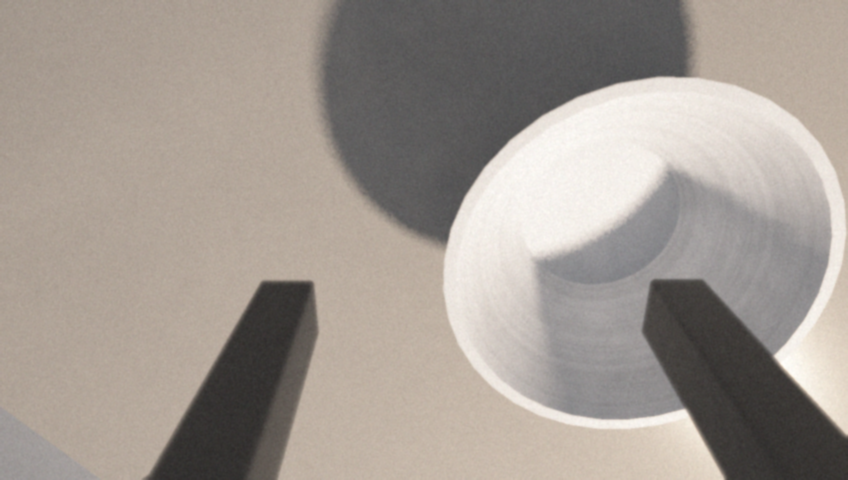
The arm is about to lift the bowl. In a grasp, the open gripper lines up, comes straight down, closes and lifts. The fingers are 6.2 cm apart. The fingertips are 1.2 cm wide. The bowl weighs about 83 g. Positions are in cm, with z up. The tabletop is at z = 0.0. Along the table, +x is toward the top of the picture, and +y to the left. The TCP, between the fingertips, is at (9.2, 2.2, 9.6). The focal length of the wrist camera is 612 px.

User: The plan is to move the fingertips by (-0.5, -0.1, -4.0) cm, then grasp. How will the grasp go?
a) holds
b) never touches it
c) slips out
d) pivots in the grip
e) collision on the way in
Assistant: b

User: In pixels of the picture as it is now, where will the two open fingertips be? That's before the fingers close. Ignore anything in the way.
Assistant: (346, 241) and (593, 240)

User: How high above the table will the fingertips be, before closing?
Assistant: 5.6 cm
